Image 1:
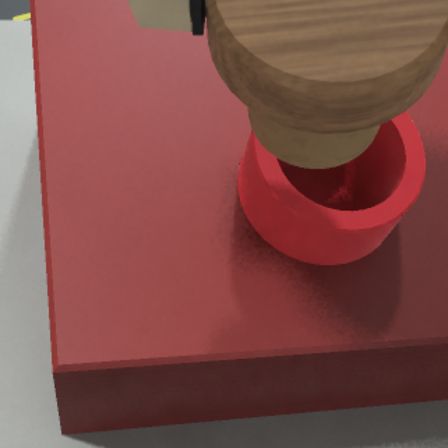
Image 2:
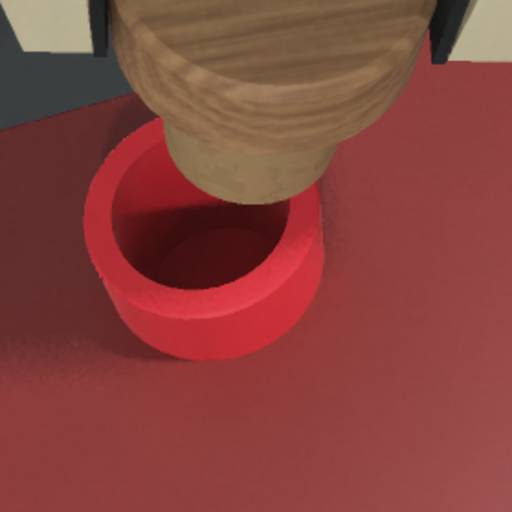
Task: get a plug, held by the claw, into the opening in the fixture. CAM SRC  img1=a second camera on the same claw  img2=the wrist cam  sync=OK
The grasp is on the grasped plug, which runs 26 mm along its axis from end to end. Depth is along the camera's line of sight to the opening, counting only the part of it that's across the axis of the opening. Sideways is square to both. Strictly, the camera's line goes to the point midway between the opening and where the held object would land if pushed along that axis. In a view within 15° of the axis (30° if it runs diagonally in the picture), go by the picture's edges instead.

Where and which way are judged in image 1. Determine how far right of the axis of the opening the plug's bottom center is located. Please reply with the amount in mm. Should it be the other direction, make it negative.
-6
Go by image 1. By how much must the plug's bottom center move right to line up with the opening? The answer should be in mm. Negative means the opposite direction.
6
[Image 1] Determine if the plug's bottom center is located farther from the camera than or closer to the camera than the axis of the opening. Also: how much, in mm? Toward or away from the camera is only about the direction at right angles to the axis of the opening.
Closer, 5 mm
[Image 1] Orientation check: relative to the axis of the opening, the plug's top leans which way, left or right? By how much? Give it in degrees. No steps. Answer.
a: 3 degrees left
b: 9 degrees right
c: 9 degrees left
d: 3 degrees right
c
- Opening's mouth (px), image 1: (341, 149)
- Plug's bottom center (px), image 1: (314, 110)
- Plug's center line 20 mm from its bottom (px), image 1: (328, 14)
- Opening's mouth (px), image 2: (199, 207)
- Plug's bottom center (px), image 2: (250, 128)
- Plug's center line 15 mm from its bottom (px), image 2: (263, 35)
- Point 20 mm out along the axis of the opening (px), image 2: (172, 108)
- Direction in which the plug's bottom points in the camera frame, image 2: [-0.02, 0.32, 0.95]
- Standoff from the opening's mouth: 12 mm
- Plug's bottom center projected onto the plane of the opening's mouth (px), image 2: (260, 186)
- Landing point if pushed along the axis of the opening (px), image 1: (294, 153)
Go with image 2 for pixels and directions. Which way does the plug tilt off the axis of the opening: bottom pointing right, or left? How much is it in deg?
Left, 10 degrees
